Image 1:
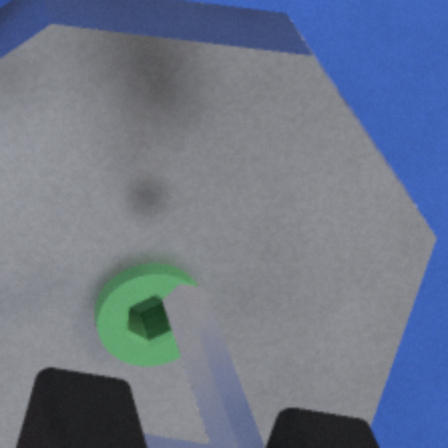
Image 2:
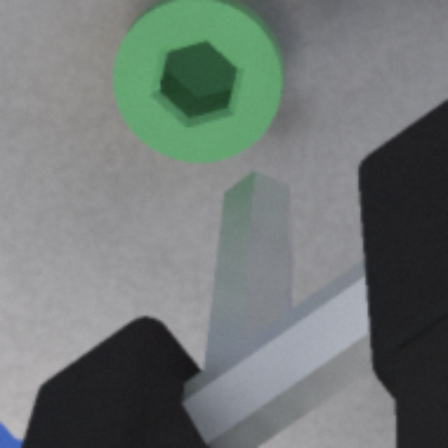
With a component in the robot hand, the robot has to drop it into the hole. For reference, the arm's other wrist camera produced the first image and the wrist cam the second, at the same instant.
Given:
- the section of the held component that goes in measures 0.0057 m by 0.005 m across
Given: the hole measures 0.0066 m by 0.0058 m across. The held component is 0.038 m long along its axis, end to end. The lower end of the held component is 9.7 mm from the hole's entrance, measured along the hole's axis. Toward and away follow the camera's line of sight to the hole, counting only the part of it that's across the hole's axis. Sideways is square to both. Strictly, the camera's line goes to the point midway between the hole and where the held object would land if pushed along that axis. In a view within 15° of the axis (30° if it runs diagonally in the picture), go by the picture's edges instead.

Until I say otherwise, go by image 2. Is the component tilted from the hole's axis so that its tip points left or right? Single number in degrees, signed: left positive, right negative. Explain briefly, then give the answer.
Tip at [259, 204]
30 mm back along its center line: [248, 362]
If it were straight, that would be at [223, 353]
The difference has a component of 27.3 px right
At about 16.04 px/mm, that's 27.3 / 16.04 = 1.7 mm
Its rear end leans asin(1.7 / 30) = 3° that way, so its tip points left
So: +3

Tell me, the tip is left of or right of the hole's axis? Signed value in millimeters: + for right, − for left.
+7.5

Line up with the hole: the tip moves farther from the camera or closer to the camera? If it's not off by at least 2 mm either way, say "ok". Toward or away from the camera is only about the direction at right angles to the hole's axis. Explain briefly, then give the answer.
Image 2: tip at [259, 204], hole at [197, 81]
Image 1: tip at [185, 302], hole at [152, 320]
Let g be the gap along the axis, d the offset away from image 2's camera, and s the offset to the right in image 2
s ≈ 7.5 mm
In image 2 it looks 6.9 mm out along the axis: 0.27 g + 0.96 d - 0.08 s = 6.9
In image 1 it looks -0.9 mm out along the axis: 0.58 g - 0.08 d - 0.81 s = -0.9
Solving: g = 9.6 mm, d = 5.1 mm
So: Closer

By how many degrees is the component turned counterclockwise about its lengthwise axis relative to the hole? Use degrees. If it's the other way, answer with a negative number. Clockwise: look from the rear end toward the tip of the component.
+20
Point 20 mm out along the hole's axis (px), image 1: [183, 418]
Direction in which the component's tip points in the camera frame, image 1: [0.00, -0.44, 0.90]
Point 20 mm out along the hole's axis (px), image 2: [168, 152]
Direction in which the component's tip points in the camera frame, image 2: [0.00, -0.26, 0.97]
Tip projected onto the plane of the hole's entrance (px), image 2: [268, 167]
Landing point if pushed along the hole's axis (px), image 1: [169, 258]
